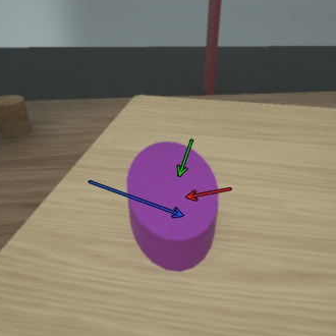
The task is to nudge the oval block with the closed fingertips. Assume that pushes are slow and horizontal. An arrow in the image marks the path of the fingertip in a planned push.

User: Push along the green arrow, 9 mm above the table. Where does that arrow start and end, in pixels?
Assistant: From (191, 140) to (179, 175)

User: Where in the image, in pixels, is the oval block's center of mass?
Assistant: (171, 193)

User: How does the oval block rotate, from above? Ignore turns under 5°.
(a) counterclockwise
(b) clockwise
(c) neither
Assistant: c
